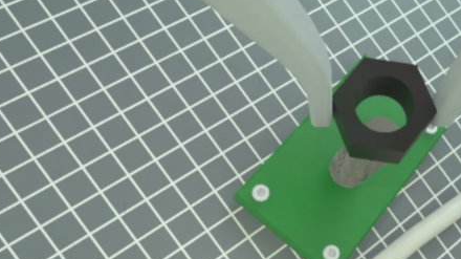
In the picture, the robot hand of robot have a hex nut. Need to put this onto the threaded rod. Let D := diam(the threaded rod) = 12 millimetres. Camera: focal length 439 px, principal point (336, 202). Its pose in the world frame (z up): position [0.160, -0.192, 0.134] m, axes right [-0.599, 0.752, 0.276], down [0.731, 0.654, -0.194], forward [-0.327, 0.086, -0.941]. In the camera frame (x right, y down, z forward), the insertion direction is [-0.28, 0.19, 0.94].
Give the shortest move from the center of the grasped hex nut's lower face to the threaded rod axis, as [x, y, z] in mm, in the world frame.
[-2.4, 3.8, 0.0]

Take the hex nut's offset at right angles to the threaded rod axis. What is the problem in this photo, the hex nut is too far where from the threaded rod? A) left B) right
A

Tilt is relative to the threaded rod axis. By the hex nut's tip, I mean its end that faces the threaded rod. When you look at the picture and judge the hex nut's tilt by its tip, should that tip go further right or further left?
The tip should go further left.

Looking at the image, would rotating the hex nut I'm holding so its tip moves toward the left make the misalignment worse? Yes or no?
No

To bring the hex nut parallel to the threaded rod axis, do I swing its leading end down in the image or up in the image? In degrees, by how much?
Down, 2.3 deg

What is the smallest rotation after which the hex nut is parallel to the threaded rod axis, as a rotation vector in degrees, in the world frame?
[-11, -12, 0]

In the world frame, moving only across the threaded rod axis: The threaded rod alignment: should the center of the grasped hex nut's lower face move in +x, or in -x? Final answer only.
-x

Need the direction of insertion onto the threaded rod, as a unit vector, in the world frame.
[0.00, 0.00, -1.00]

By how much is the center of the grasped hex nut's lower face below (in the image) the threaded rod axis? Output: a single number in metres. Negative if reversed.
-0.0005

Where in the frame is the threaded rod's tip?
(382, 138)

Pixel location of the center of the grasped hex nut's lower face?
(379, 120)

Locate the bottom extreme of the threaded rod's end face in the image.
(383, 160)

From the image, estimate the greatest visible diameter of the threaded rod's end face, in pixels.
46 px

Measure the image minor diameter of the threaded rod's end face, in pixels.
40 px

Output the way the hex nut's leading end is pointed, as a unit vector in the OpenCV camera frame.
[0.00, 0.16, 0.99]

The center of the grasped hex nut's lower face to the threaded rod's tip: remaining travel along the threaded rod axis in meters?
0.0092 m

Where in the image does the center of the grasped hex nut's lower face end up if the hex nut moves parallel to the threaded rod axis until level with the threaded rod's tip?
(365, 134)

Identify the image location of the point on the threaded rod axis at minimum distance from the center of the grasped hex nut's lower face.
(397, 124)
